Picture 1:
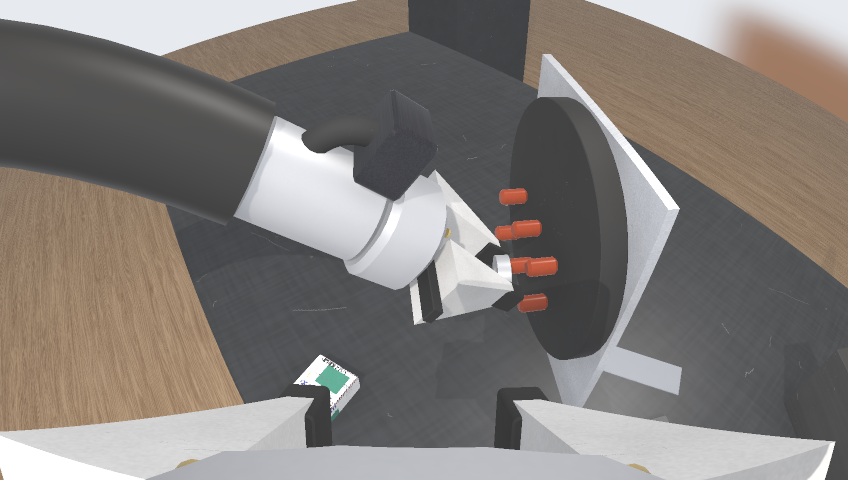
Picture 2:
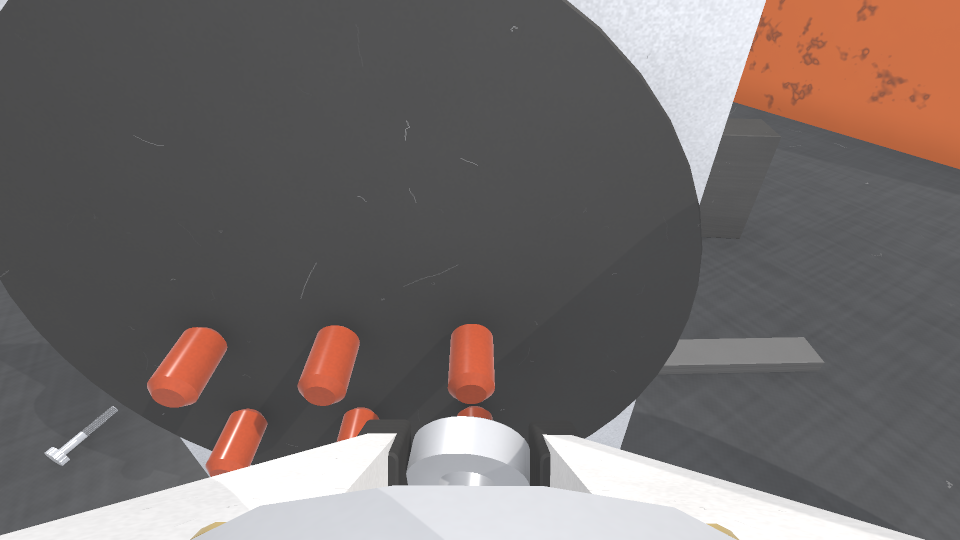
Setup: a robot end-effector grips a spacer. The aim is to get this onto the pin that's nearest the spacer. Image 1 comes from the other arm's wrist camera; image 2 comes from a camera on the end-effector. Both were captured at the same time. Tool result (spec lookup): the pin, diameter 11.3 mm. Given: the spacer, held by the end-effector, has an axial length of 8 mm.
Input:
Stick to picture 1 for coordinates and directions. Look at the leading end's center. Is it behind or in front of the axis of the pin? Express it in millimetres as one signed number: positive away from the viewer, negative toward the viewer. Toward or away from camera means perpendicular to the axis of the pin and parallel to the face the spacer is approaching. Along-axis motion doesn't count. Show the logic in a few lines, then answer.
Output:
Picture 1: leading end at [508, 275], pin at [526, 268]
Picture 2: leading end at [471, 449], pin at [471, 394]
Let g be the gap along the axis, d the offset away from picture 1's camera, and s the offset downward in picture 1
s ≈ 3.3 mm
In picture 1 it looks 11.6 mm out along the axis: 0.96 g + 0.28 d = 11.6
In picture 2 it looks 0.2 mm across the axis (right is positive): -0.64 d + 0.77 s = 0.2
Solving: g = 11.0 mm, d = 3.7 mm
Answer: 3.7
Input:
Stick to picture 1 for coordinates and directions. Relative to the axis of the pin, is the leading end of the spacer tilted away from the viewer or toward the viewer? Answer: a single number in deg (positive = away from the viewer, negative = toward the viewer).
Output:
-5
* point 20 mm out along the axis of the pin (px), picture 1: [495, 271]
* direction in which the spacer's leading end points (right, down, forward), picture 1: [1.00, -0.04, -0.01]
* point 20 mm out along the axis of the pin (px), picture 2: [470, 476]
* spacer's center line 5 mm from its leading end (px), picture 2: [469, 470]
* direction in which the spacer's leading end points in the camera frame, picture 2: [0.09, -0.63, 0.77]
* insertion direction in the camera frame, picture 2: [-0.01, -0.61, 0.79]
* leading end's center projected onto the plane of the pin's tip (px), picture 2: [471, 407]
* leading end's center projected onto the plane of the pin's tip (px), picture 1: [525, 273]
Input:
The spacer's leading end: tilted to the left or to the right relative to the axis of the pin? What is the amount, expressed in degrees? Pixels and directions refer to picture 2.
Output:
right, 5 degrees
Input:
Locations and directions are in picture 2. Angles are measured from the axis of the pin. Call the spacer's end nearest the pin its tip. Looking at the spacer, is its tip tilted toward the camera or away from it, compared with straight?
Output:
toward
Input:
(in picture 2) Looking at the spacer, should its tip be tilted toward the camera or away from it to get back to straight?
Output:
away
